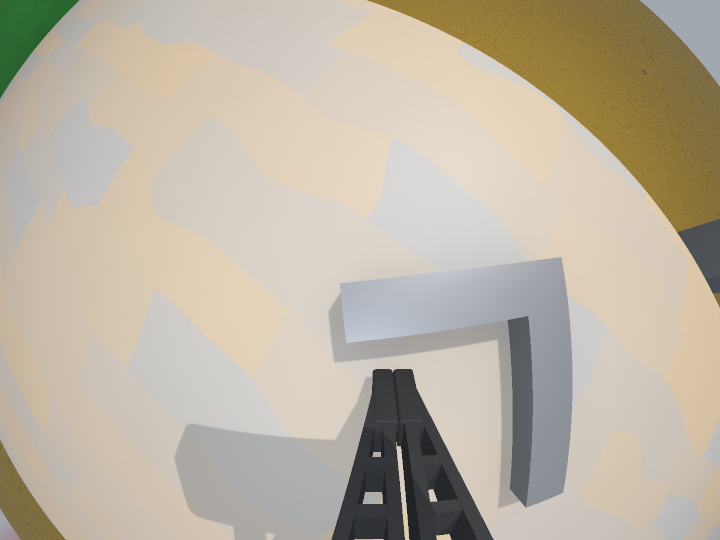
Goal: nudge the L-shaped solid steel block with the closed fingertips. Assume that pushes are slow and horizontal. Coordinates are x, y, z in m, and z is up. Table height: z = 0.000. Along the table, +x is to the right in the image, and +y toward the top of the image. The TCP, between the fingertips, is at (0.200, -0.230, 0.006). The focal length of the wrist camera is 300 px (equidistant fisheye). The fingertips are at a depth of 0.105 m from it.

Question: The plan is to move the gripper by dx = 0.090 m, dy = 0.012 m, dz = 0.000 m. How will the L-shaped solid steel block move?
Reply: It slides along with almost no turn.

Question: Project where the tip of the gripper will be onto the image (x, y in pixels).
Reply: (587, 335)

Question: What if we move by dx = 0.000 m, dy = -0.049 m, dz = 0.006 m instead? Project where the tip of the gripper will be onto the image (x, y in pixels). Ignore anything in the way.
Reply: (390, 497)

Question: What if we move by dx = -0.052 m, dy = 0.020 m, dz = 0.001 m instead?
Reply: (254, 325)

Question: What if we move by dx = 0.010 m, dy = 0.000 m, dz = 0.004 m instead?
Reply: (421, 382)
